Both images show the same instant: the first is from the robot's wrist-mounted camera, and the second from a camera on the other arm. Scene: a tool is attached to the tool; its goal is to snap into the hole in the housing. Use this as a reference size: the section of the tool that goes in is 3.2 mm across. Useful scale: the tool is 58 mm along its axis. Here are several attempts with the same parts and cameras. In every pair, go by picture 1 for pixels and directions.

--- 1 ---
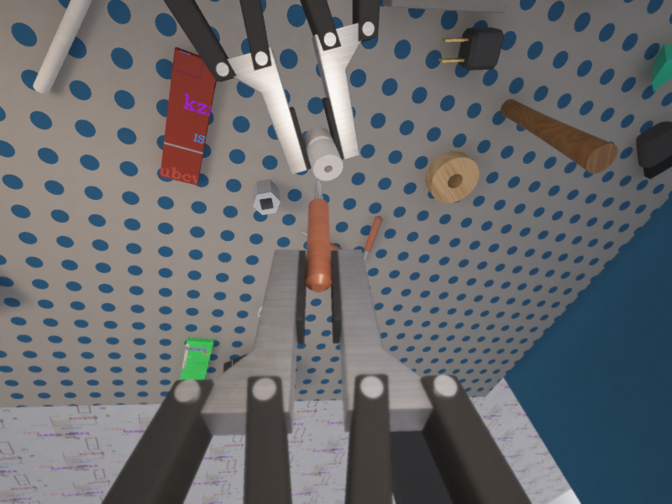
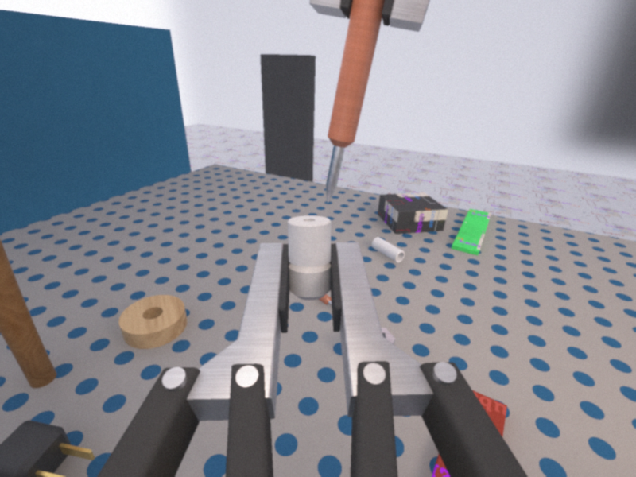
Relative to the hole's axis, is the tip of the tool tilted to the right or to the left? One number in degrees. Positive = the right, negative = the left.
9

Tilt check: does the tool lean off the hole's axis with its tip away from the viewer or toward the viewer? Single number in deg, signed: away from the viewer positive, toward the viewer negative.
11

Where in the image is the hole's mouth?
(328, 169)

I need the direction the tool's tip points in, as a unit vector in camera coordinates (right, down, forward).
[-0.04, -0.67, 0.74]

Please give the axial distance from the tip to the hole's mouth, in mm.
5 mm

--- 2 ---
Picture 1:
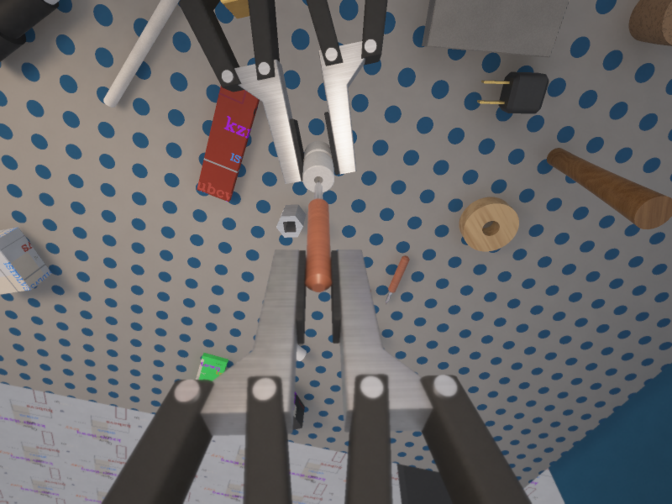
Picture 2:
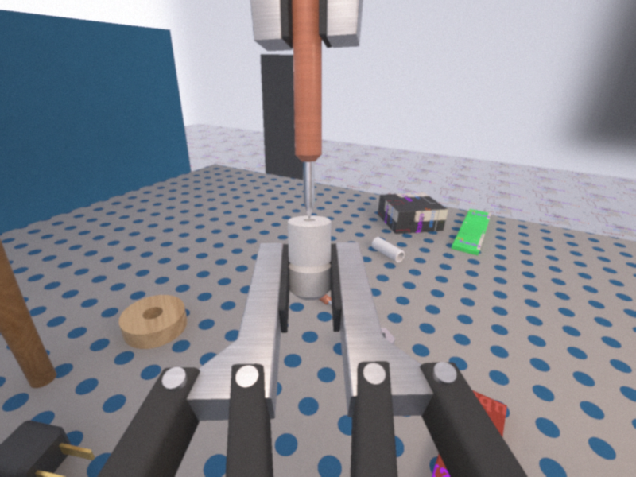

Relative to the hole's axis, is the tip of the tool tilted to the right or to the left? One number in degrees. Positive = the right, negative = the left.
0

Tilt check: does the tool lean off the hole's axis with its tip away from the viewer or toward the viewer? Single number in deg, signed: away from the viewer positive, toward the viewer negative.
0

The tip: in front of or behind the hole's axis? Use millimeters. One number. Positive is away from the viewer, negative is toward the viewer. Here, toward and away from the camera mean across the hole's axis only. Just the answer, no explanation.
0

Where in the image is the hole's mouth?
(318, 180)

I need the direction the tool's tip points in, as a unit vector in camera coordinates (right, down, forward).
[-0.04, -0.67, 0.74]

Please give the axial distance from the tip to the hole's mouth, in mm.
1 mm

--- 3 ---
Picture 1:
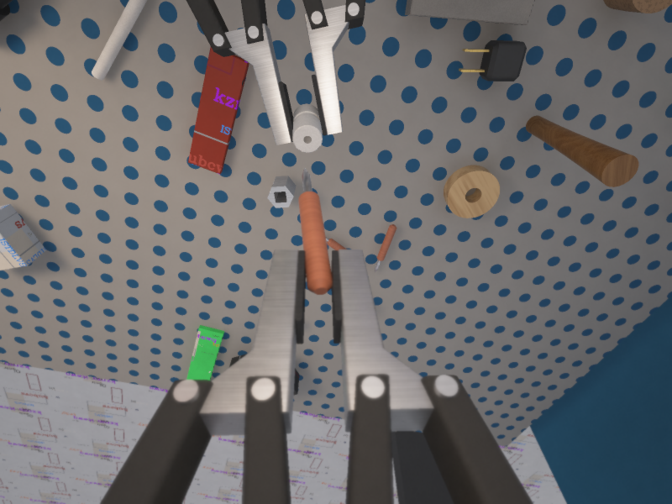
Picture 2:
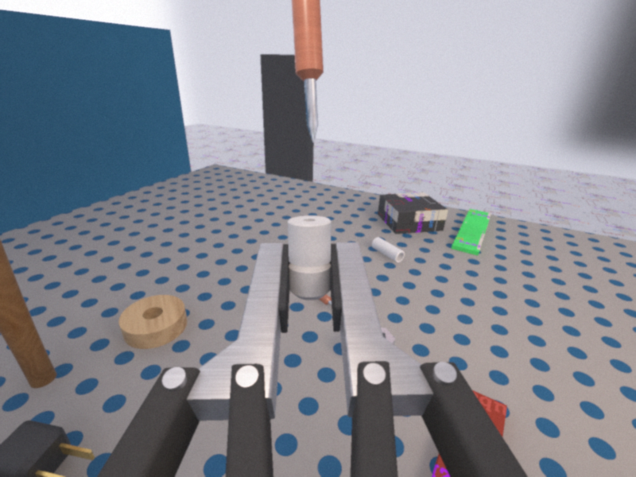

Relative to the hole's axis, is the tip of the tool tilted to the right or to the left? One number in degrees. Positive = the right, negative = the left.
-4

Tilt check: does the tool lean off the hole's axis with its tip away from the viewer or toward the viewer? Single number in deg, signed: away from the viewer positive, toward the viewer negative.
-5

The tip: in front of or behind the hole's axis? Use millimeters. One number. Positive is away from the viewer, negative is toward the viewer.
0

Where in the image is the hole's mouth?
(307, 139)

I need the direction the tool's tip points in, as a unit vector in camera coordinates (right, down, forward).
[-0.14, -0.76, 0.63]

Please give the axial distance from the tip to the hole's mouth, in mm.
22 mm

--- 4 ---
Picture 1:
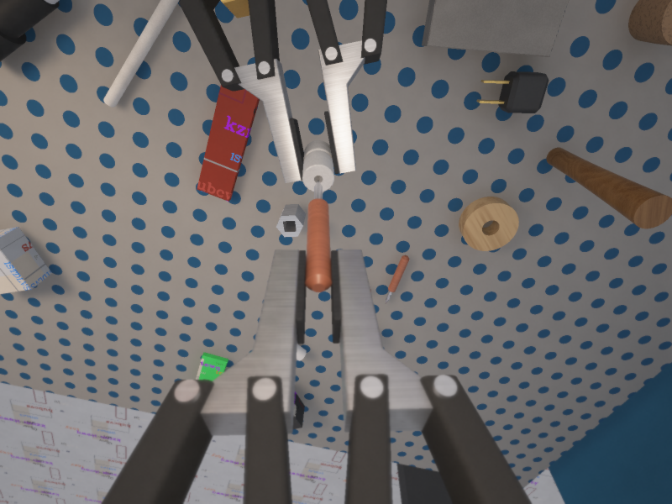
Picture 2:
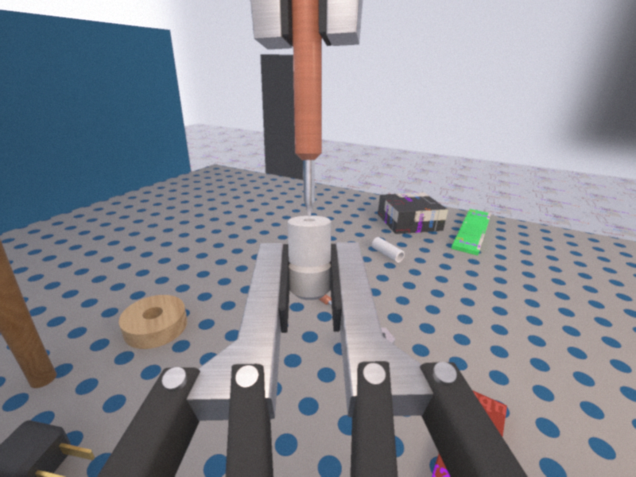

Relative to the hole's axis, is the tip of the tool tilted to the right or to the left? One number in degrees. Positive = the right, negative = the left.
0

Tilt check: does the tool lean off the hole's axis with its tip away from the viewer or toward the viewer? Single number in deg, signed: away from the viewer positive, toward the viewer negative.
0

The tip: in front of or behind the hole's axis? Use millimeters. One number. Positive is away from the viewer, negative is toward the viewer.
0

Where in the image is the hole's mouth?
(318, 179)

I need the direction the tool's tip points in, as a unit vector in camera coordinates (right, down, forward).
[-0.04, -0.68, 0.74]

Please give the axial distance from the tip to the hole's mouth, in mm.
1 mm

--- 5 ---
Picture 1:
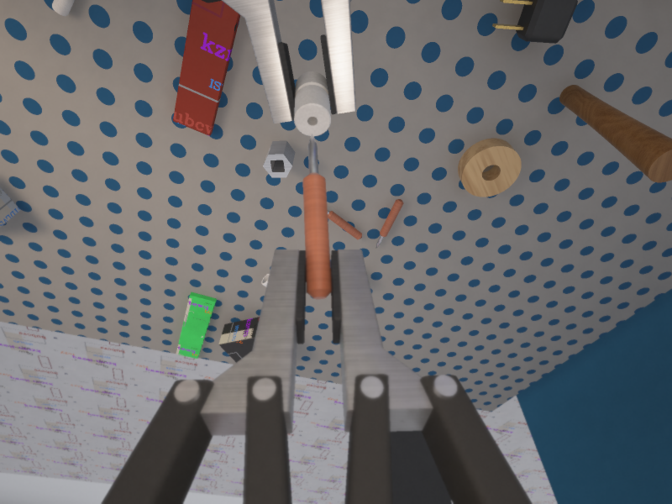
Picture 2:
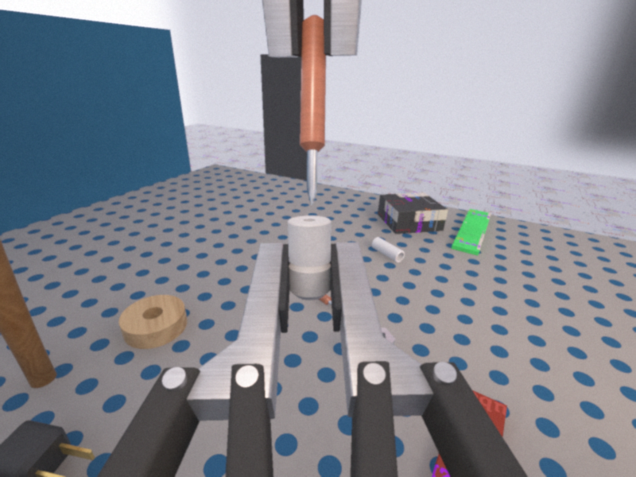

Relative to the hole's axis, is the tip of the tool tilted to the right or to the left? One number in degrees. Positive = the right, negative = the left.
-2

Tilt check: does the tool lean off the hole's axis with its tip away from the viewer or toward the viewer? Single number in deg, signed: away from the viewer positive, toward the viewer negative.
-18

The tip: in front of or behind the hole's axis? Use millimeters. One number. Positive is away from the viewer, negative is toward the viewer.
2

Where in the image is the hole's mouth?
(312, 121)

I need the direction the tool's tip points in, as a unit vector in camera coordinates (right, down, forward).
[-0.06, -0.95, 0.32]

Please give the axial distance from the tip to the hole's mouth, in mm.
4 mm
